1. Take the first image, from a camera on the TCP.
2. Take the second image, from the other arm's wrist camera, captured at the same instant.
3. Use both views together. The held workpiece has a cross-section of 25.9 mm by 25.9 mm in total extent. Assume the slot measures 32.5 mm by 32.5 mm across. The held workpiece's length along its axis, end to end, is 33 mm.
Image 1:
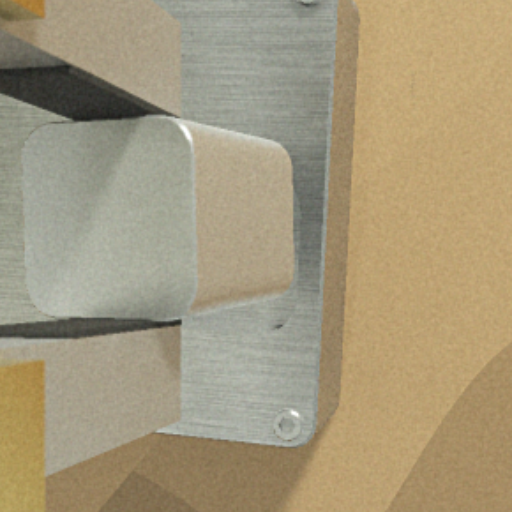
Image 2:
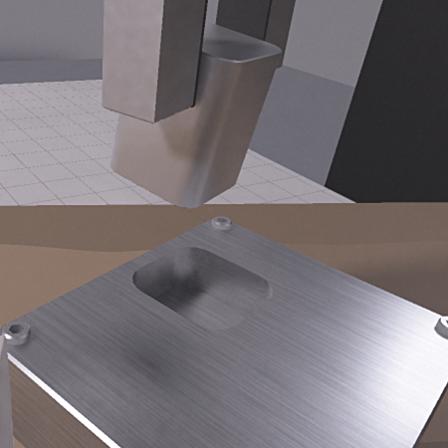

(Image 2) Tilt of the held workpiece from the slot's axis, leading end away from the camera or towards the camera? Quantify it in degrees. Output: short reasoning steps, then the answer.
If it were straight, the held workpiece would be seen about 68° from end-on
It's seen about 64° from end-on
Its tail end leans 68 - 64 = 4° towards the camera, so its leading end points away from the camera
Final answer: 4° away

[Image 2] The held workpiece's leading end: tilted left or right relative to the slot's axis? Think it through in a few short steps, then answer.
Leading end at (173,173)
30 mm back along its center line: (206,53)
If it were straight, that would be at (193,48)
The difference has a component of 13.8 px right
At about 4.58 px/mm, that's 13.8 / 4.58 = 3.0 mm
Its tail end leans asin(3.0 / 30) = 6° that way, so its leading end points left
Final answer: Left

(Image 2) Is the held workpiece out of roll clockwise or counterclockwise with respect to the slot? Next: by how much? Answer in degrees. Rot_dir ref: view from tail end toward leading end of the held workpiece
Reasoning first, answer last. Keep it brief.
Across its leading end, its midline runs from (133,153) to (217,196)
Matched to the slot, that would run from (135,152) to (215,197)
So it's rolled about 4° counterclockwise
Final answer: 4° counterclockwise
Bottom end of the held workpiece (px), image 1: (220,221)
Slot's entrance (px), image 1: (221,251)
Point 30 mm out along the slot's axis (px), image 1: (162,259)
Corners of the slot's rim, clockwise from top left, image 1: (149,168), (302,174), (295,337), (144,324)
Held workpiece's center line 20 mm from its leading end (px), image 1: (158,220)
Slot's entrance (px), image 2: (202,283)
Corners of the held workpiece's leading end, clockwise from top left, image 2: (101,165), (161,142), (242,181), (188,213)
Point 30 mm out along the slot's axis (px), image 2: (223,184)
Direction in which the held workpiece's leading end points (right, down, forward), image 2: [-0.17, 0.81, 0.57]
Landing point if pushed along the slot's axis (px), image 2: (157,276)
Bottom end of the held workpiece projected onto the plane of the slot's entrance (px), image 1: (272,219)

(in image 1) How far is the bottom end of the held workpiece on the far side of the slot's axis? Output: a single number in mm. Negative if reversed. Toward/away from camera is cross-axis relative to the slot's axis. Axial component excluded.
-11.2
